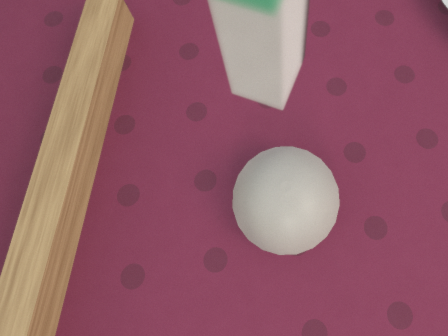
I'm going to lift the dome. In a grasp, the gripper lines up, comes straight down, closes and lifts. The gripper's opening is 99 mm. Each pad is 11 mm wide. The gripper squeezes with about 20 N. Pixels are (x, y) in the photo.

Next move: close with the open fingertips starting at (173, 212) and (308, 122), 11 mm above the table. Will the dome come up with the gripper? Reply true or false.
false
